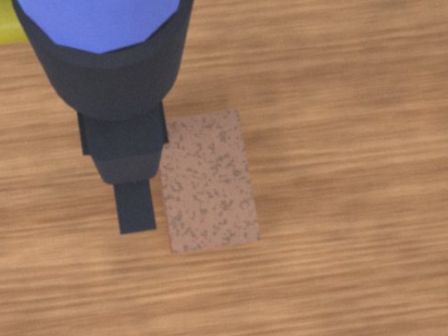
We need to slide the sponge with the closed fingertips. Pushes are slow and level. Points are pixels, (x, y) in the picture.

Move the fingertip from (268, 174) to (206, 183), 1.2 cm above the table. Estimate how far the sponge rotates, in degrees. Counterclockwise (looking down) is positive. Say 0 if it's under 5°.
0
